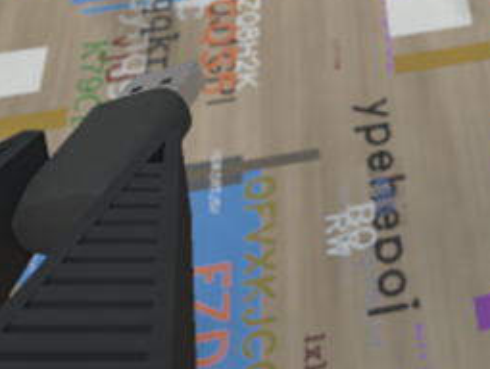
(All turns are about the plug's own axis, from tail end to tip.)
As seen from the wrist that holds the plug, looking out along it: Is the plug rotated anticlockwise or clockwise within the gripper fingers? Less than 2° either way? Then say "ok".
Anticlockwise
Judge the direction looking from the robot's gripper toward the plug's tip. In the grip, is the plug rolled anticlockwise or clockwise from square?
Anticlockwise
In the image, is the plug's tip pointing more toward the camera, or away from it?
Away
